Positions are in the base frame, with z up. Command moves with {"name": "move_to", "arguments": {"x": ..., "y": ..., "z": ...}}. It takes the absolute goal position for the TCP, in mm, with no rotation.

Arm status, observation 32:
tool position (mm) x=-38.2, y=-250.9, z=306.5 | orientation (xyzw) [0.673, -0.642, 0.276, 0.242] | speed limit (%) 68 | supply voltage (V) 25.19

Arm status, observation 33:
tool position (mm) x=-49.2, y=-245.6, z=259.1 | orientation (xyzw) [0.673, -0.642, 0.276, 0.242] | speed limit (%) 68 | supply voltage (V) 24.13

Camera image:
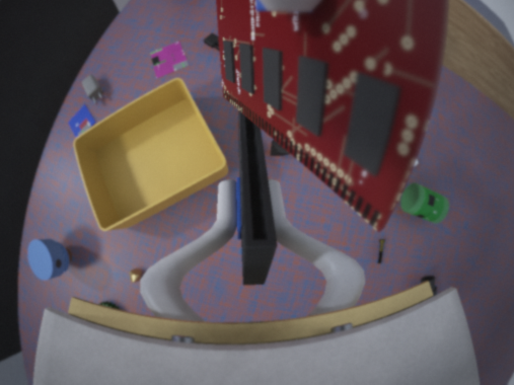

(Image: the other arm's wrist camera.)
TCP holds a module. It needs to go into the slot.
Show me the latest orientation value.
[0.673, -0.642, 0.276, 0.242]

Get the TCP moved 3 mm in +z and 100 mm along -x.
{"name": "move_to", "arguments": {"x": -149.2, "y": -245.6, "z": 262.1}}
